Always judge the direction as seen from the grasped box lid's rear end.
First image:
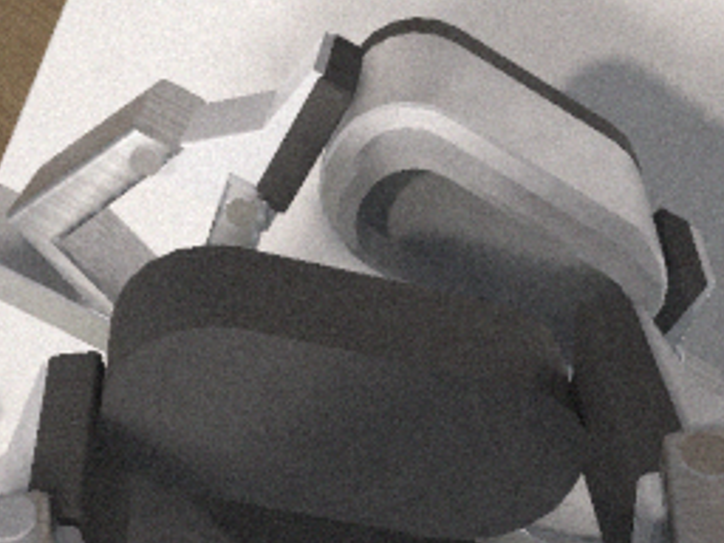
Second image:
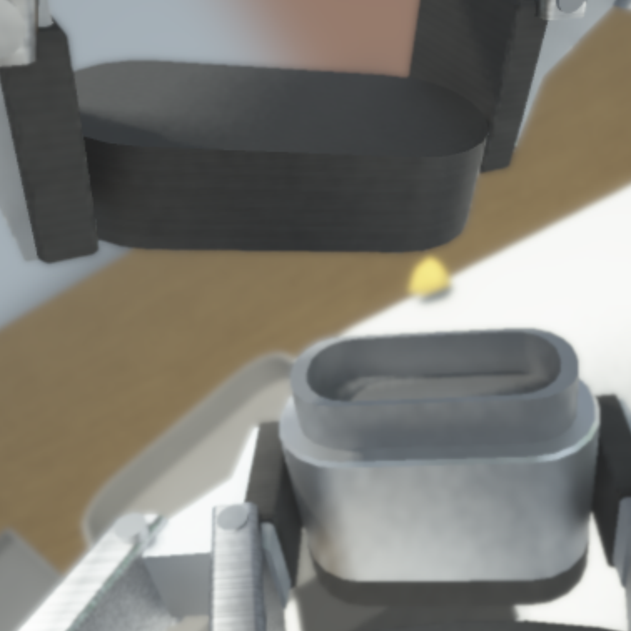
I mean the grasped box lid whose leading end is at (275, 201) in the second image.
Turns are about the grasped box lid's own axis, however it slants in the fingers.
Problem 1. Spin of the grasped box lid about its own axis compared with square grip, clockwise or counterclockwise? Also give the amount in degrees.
clockwise, 23 degrees

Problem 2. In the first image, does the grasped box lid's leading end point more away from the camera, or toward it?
away

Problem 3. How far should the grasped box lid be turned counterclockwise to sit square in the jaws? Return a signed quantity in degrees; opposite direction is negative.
23
